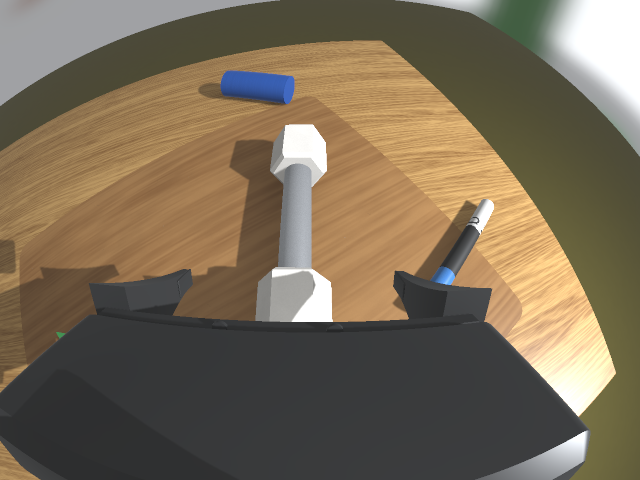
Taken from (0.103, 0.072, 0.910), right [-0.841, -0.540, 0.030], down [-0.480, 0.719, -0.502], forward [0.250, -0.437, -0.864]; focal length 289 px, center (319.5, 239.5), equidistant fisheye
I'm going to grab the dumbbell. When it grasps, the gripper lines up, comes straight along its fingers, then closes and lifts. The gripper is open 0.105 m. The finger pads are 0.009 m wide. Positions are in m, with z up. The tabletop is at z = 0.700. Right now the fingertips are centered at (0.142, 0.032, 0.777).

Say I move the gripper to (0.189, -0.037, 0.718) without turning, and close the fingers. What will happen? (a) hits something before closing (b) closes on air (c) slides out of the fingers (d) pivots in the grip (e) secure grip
e
